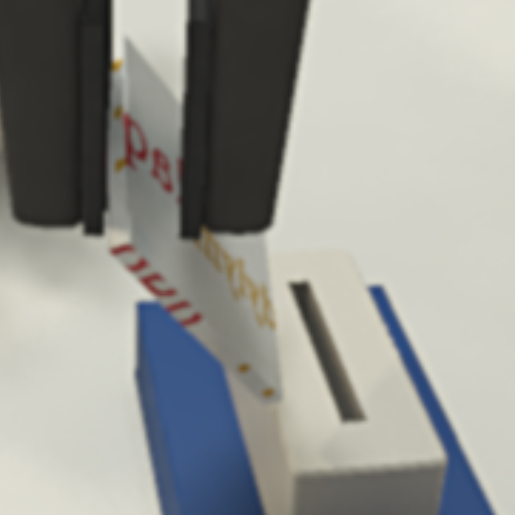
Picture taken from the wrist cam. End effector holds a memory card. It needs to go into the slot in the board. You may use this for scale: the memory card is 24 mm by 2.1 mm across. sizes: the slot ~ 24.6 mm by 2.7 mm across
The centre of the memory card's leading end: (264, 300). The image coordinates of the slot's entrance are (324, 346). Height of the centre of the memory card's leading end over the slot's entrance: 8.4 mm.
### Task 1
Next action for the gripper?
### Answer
Tilt the memory card's tail end 25.3 degrees right and 26.9 degrees away from the camera, pivoting on its lower end. Twist it 11.1 degrees counterclockwise, as seen from its tail end. Shift the memory card 7 mm right and 4 mm away from the camera. Then guide it straight in.
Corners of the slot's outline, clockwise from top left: (286, 281), (309, 280), (367, 421), (341, 423)
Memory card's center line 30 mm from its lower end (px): (127, 146)
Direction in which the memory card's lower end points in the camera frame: [0.47, 0.56, 0.68]
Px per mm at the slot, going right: 9.2
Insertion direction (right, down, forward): [-0.02, 0.88, 0.47]
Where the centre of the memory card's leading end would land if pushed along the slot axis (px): (259, 363)
